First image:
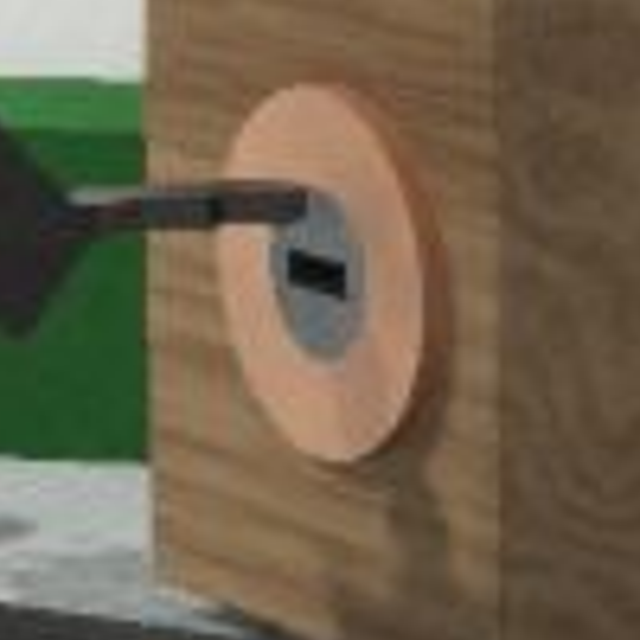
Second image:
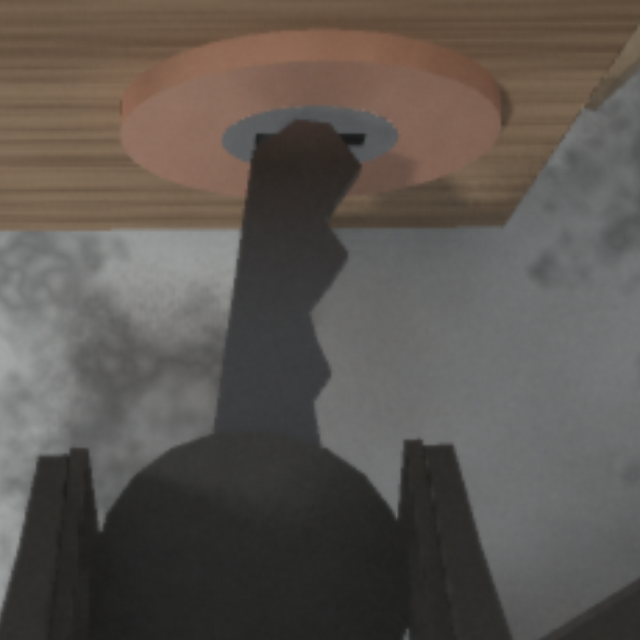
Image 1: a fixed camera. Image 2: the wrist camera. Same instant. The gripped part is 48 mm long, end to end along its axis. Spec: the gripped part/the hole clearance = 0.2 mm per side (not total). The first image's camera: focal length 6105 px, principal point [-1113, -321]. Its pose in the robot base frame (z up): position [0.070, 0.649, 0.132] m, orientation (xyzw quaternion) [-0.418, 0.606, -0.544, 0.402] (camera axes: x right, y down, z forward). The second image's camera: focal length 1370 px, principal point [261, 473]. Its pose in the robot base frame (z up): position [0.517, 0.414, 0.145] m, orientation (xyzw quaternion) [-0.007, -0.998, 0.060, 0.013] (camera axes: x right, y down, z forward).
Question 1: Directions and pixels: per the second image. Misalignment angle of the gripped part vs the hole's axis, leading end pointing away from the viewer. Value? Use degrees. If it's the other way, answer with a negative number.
0
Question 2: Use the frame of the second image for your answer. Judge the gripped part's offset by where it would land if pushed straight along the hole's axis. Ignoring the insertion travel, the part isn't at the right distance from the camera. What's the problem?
It's too close to the camera.
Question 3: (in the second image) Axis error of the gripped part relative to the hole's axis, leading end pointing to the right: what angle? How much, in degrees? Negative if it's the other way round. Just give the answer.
9
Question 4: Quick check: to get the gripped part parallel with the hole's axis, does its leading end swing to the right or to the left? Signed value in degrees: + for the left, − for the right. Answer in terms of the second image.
9
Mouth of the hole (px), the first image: [317, 273]
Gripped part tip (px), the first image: [300, 199]
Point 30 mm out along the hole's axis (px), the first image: [1, 306]
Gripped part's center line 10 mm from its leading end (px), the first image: [188, 207]
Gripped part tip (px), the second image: [312, 127]
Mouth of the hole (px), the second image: [309, 139]
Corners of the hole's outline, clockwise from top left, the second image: [255, 132], [366, 132], [362, 145], [254, 146]
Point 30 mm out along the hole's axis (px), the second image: [317, 498]
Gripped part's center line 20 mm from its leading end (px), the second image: [279, 376]
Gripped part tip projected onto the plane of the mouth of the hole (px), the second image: [312, 110]
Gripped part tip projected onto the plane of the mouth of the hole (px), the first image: [315, 198]
